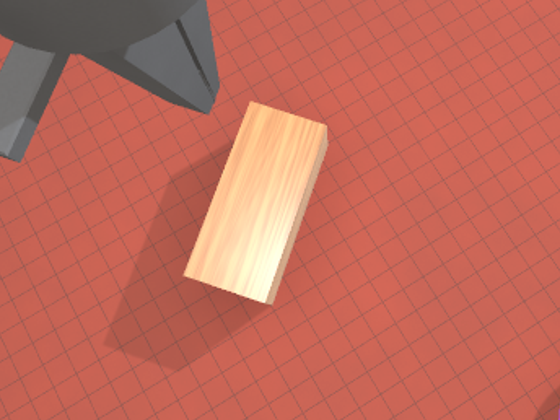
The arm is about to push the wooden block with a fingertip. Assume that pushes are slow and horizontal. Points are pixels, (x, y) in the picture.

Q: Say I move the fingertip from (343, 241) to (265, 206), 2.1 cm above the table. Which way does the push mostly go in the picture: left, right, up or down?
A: left

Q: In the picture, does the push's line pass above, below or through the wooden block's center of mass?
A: Through it

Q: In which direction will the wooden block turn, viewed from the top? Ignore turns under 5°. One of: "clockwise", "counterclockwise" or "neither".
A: neither
